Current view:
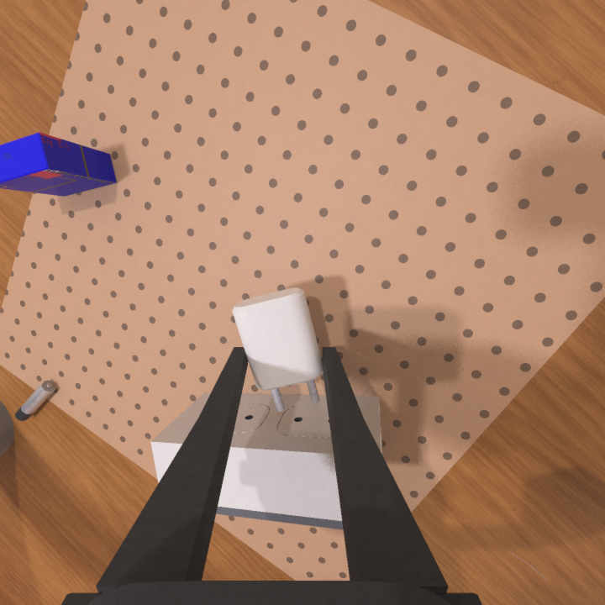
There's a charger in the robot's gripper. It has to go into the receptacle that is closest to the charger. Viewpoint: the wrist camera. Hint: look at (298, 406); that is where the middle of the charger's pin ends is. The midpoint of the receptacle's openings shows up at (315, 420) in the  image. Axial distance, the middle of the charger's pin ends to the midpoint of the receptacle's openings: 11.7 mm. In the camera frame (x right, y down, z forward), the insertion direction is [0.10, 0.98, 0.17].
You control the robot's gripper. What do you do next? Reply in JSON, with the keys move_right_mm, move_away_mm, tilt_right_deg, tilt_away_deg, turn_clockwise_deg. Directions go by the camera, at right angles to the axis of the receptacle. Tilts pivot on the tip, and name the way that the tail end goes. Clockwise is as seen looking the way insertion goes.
{"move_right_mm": 8.2, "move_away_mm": 4.8, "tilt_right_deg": 9, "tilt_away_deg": 5, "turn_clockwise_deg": 12}
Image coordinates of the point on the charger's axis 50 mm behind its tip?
(273, 318)
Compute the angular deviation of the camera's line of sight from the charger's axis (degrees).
58°
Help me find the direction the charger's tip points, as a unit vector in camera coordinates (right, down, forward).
[0.25, 0.94, 0.24]
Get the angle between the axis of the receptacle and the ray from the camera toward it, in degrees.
60°
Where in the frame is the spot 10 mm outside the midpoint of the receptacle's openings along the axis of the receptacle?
(313, 403)
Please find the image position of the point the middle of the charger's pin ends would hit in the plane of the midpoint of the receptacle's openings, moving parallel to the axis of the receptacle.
(300, 426)
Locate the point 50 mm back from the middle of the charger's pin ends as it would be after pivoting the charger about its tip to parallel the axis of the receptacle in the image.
(289, 313)
